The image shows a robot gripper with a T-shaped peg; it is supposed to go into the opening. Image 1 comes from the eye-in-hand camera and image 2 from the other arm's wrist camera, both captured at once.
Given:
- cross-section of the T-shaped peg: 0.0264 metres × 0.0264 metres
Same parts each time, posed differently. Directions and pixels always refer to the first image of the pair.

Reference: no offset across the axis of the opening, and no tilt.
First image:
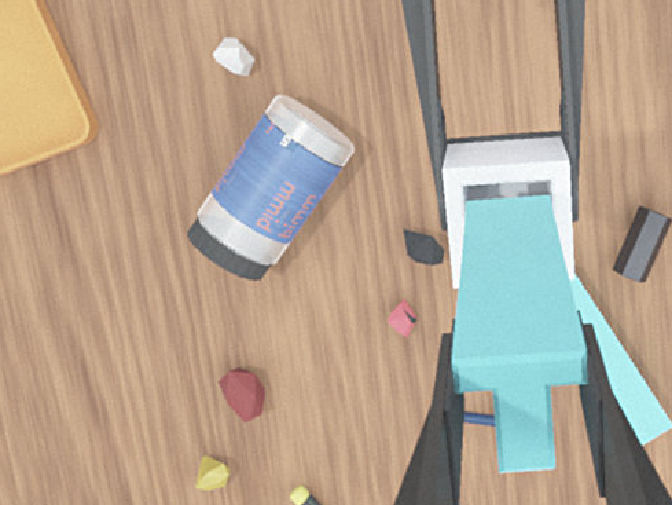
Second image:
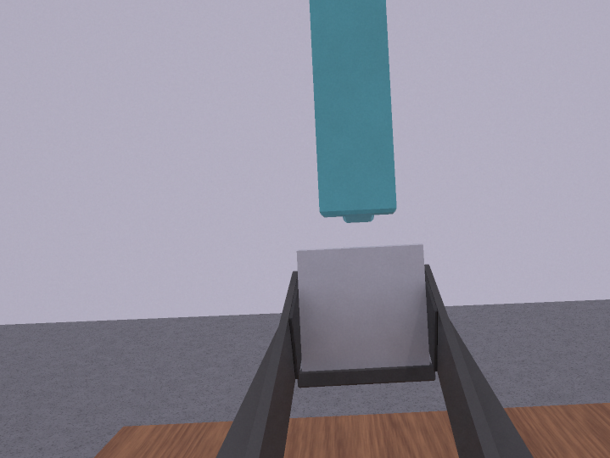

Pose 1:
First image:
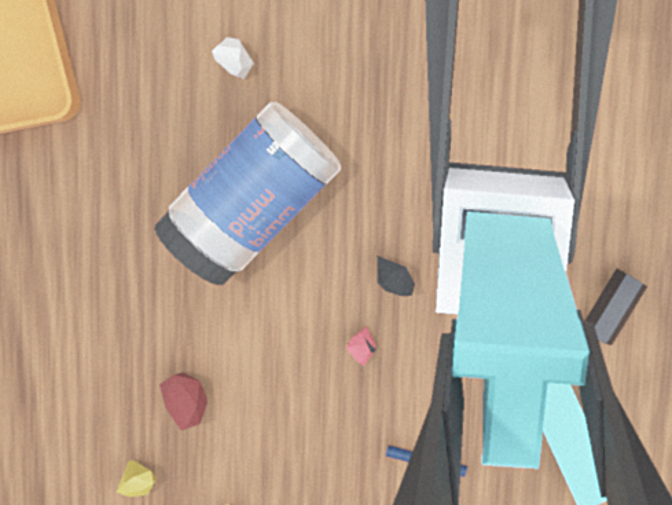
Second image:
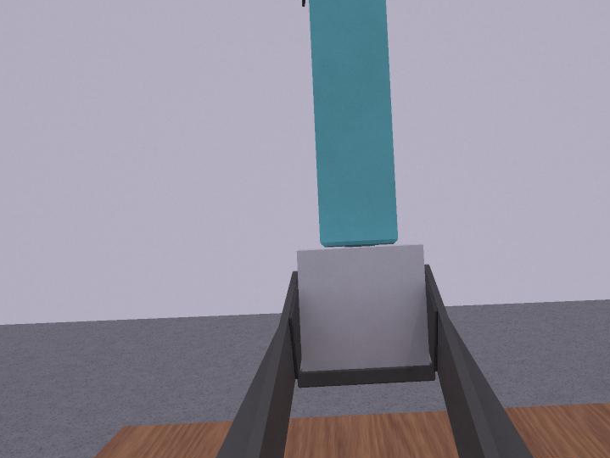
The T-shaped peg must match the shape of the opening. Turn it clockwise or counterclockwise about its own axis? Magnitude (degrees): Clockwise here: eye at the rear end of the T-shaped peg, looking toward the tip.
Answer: 0 deg
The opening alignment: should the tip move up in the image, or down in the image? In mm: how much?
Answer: 1 mm down
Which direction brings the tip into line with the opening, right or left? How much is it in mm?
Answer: 0 mm
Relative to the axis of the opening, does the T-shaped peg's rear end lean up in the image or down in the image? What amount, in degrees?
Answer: 0 deg
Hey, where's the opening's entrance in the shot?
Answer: (503, 257)
